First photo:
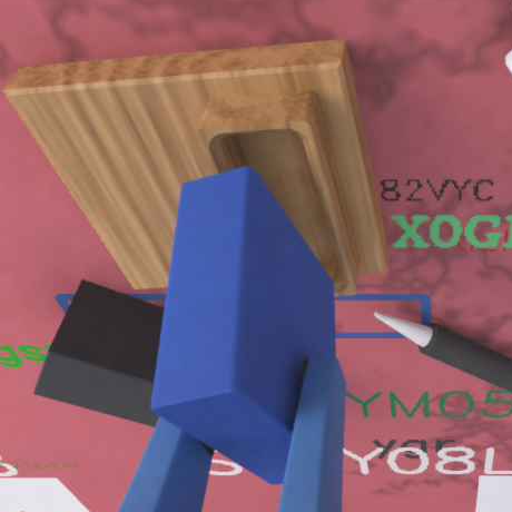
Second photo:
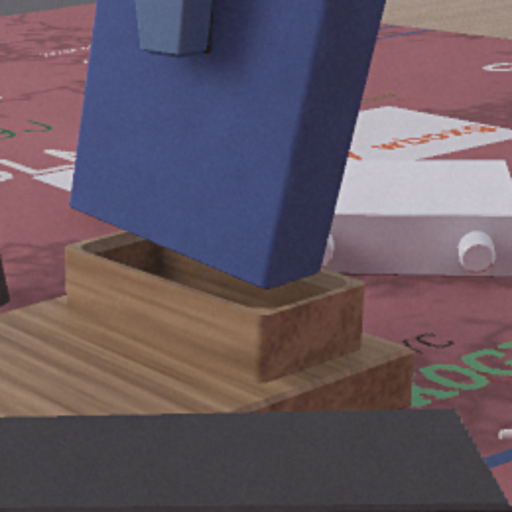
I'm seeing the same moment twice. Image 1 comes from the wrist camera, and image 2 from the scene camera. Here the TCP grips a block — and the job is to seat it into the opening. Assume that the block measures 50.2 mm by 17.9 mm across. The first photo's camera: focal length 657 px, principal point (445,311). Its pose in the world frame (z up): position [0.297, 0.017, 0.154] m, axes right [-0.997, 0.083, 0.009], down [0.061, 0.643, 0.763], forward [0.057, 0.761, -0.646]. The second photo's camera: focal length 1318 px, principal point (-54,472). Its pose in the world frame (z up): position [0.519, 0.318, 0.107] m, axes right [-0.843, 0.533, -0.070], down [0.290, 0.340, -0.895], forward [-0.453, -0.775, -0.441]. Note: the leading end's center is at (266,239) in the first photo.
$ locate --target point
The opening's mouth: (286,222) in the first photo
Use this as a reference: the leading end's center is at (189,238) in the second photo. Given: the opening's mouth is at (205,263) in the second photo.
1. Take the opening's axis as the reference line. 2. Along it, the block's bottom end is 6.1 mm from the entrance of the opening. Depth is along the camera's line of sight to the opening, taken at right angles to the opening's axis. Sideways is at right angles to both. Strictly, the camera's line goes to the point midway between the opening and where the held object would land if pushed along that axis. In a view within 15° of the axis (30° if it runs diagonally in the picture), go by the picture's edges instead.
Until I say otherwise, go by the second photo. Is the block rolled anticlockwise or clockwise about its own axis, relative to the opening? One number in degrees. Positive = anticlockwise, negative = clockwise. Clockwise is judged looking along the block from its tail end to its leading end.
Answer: 9

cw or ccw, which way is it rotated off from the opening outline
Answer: ccw

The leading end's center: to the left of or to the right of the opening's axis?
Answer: left

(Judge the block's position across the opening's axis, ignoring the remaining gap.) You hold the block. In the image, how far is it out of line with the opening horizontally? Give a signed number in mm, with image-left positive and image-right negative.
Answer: +3.2 mm

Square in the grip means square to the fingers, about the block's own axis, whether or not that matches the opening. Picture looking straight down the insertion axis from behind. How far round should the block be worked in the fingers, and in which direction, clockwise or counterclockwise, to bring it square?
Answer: 9° clockwise

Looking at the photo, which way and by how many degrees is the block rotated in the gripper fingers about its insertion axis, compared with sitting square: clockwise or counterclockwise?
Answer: counterclockwise, 9°

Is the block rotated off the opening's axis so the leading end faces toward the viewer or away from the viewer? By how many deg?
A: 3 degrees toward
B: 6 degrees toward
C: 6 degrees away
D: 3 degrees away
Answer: D

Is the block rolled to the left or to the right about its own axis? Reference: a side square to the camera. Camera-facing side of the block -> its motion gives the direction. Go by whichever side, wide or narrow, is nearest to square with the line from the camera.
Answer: left

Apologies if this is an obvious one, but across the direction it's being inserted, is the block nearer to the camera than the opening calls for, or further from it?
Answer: nearer

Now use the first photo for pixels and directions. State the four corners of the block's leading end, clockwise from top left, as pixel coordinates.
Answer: (180,183), (250,165), (334,284), (278,297)

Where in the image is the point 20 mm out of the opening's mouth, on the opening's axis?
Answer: (274,279)

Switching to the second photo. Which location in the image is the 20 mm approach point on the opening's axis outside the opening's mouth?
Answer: (207,162)

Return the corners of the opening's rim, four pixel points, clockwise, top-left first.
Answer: (85,246), (157,227), (341,282), (263,307)

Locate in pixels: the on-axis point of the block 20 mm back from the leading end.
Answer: (208,136)

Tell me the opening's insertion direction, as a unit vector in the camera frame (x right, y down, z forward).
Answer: [0.07, 0.89, 0.44]

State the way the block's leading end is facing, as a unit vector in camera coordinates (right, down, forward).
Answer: [-0.08, 0.86, 0.51]

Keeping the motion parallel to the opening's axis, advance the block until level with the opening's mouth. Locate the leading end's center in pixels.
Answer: (189,268)

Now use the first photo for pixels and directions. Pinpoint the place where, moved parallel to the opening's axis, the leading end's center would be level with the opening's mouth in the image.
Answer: (270,223)

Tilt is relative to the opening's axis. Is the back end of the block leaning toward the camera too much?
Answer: No

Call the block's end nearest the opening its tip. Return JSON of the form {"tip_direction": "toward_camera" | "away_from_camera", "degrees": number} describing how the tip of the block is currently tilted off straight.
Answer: {"tip_direction": "toward_camera", "degrees": 5}

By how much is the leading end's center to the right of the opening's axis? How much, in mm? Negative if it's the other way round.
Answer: -3.9

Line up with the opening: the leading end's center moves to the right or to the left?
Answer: right
